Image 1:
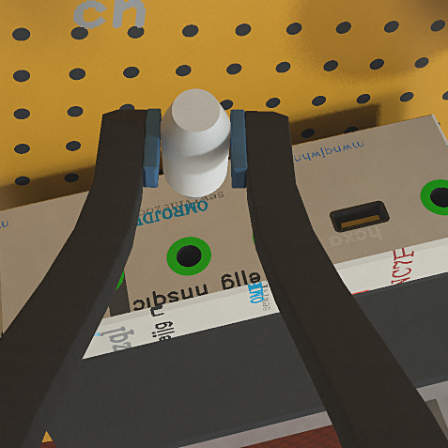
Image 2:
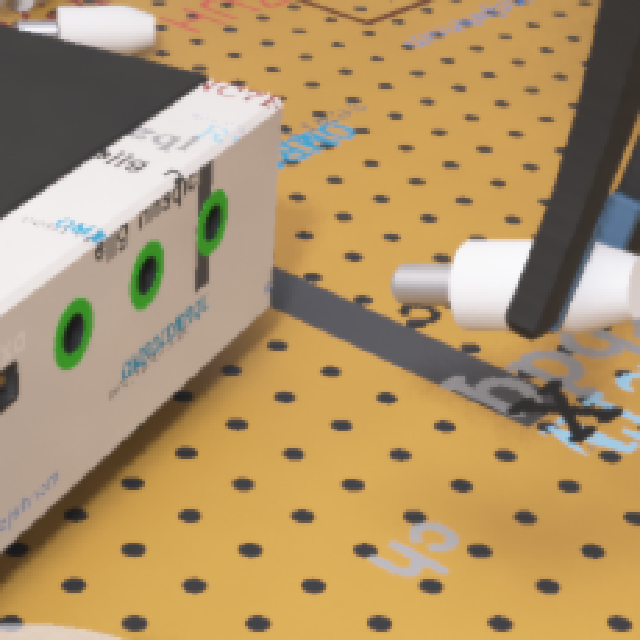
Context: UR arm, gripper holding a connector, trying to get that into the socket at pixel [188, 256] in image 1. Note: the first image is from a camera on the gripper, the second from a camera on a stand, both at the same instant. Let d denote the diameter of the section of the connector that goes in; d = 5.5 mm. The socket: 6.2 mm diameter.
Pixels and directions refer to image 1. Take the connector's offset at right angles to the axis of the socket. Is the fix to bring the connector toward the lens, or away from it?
Away from the lens, 12 mm.
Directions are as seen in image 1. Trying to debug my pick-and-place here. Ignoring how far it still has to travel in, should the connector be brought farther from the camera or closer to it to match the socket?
Farther
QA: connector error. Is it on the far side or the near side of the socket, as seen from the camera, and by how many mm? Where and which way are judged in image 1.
Near side, 12 mm
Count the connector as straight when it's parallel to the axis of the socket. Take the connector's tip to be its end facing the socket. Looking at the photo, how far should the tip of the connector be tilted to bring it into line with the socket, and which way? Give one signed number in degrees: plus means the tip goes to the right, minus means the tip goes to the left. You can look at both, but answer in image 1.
4°
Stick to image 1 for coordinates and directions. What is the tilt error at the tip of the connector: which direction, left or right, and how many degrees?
Left, 4°
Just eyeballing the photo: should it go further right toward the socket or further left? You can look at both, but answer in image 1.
It should go further left.
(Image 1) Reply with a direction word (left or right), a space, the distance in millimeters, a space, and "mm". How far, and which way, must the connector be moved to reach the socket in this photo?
left 4 mm
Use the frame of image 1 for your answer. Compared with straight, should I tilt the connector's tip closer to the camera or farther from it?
Closer to the camera.
